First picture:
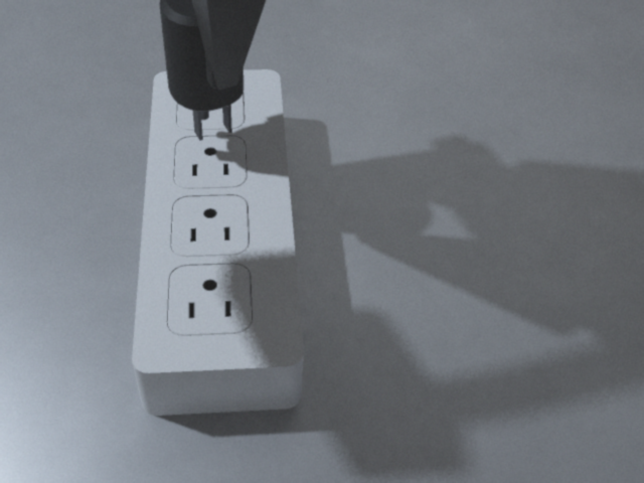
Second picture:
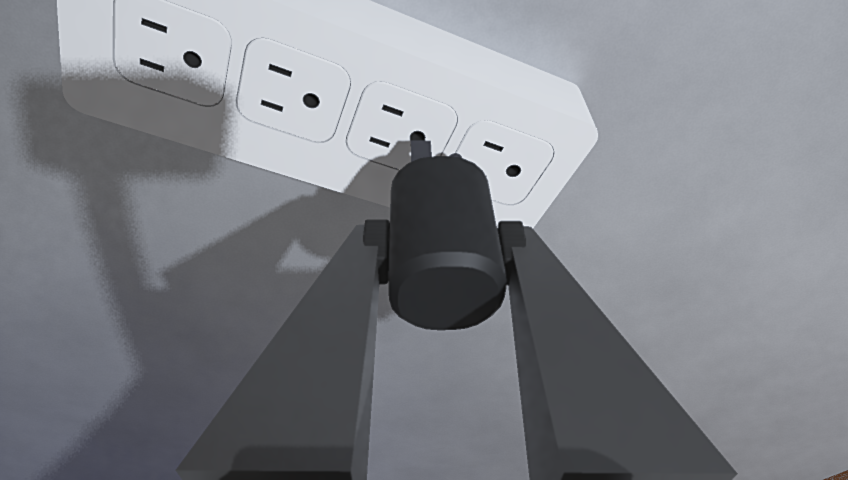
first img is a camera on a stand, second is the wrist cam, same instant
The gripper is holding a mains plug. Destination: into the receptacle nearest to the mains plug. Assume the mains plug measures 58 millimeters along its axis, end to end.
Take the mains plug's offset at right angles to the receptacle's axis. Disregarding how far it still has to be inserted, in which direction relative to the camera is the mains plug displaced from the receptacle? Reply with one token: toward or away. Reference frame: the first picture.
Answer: away

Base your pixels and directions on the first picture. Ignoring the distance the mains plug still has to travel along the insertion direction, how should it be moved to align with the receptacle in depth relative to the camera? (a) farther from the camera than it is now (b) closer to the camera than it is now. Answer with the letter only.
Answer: b

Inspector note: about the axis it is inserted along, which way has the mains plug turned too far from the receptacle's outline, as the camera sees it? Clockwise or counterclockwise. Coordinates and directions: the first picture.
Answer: counterclockwise

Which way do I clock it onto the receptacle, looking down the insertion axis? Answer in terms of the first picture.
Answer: Clockwise

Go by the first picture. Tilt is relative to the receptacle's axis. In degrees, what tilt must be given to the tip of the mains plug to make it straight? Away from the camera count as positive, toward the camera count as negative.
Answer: +2°

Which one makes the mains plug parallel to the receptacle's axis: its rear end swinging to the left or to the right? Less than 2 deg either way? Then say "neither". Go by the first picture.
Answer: neither
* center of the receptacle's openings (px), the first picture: (210, 161)
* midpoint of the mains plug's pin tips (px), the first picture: (208, 125)
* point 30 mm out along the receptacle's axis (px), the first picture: (206, 103)
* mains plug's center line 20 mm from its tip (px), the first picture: (206, 85)
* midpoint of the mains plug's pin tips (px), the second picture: (436, 158)
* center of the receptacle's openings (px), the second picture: (400, 131)
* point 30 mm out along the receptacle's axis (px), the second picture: (397, 188)
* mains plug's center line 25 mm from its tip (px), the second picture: (440, 209)
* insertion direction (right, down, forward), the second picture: [0.00, -0.69, 0.73]
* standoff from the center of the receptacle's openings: 8.5 mm
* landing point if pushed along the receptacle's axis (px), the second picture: (436, 143)
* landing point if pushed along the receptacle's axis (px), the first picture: (210, 141)

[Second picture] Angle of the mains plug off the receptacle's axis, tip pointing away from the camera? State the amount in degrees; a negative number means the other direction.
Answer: -1
